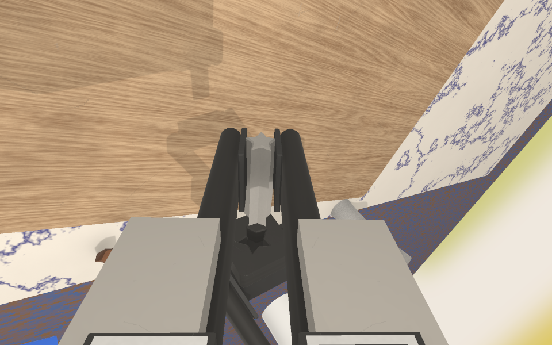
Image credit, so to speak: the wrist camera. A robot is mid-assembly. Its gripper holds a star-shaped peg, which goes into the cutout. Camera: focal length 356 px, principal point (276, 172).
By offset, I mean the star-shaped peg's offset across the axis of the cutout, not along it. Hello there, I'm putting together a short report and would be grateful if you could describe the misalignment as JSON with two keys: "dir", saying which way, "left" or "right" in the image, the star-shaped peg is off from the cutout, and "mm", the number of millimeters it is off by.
{"dir": "right", "mm": 1.1}

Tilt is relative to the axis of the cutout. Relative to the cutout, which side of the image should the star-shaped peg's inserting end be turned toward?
Right

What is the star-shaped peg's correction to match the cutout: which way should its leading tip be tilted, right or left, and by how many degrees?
Right, 2 degrees

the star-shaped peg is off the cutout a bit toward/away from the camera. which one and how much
away, 1.0 mm

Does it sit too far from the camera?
Yes.

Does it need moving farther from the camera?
No.
